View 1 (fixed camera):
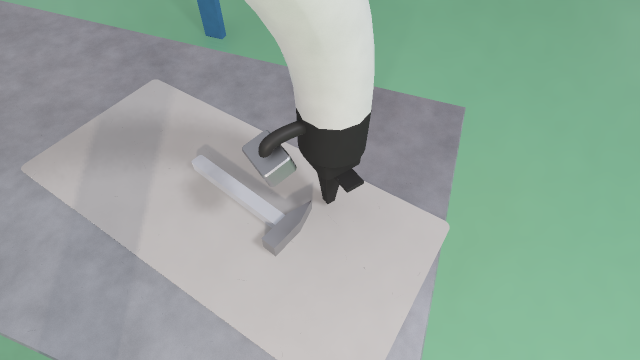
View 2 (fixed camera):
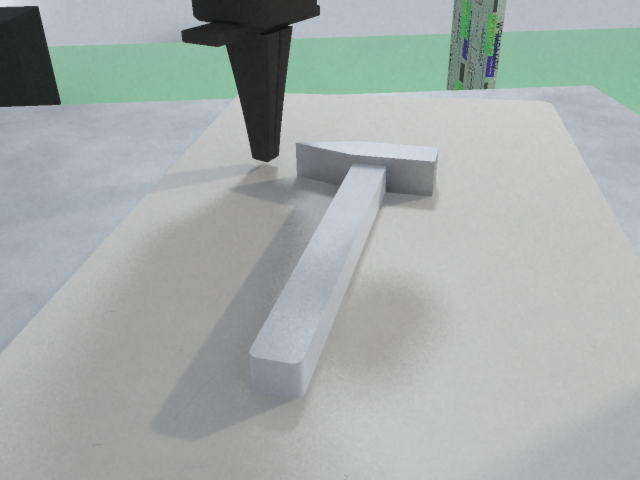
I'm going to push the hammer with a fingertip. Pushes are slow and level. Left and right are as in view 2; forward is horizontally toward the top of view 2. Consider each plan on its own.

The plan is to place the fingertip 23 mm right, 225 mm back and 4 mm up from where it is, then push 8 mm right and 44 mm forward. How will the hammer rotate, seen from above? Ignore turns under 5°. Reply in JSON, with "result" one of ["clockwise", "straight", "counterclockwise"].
{"result": "straight"}

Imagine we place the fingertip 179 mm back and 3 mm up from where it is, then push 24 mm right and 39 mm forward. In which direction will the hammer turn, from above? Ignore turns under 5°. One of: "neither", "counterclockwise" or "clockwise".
neither

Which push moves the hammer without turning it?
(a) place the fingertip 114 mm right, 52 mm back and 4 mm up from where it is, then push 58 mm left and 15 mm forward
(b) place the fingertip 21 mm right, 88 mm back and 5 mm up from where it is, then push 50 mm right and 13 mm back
(a)

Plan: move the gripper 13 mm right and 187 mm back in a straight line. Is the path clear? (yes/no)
no

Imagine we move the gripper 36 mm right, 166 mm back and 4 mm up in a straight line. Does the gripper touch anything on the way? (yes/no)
yes
